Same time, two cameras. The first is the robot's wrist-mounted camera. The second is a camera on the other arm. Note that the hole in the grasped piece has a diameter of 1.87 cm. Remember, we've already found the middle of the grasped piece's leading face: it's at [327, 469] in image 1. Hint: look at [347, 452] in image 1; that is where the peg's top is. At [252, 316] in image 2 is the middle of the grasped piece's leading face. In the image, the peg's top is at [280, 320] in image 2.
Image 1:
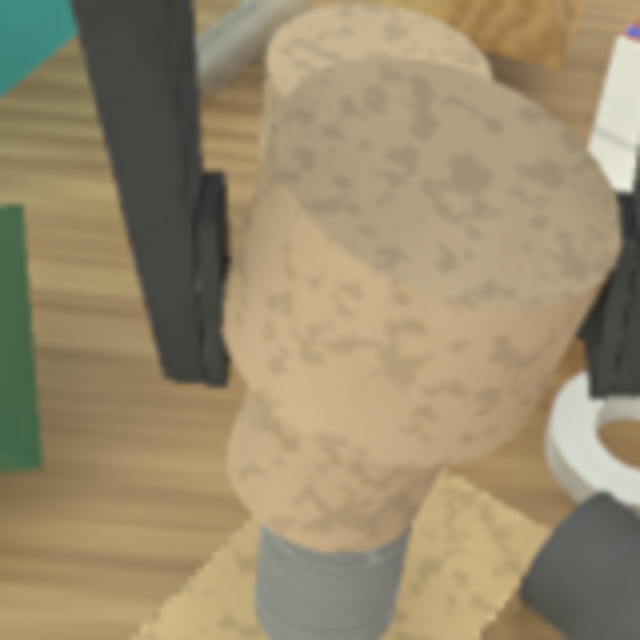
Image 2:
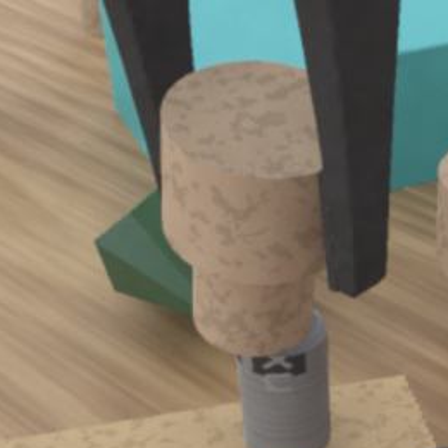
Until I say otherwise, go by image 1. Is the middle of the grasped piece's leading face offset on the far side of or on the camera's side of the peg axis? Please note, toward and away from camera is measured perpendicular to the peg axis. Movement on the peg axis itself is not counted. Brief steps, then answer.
Image 1: lower end at [327, 469], peg at [347, 452]
Image 2: lower end at [252, 316], peg at [280, 320]
Let g be the gap along the axis, d the offset away from image 1's camera, and s the offset to the right in image 1
s ≈ -2.0 mm
In image 1 it looks -2.3 mm out along the axis: 0.65 g + 0.76 d + 0.01 s = -2.3
In image 2 it looks -5.3 mm across the axis (right is positive): 0.78 d + 0.62 s = -5.3
Solving: g = 2.6 mm, d = -5.2 mm
=> camera's side
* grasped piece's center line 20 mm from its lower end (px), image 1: [377, 352]
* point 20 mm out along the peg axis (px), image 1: [365, 330]
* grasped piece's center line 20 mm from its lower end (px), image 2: [256, 234]
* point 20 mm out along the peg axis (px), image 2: [274, 231]
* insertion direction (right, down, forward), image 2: [0.00, 0.76, 0.65]
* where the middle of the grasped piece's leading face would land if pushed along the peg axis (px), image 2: [253, 327]
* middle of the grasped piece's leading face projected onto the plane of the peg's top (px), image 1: [325, 484]
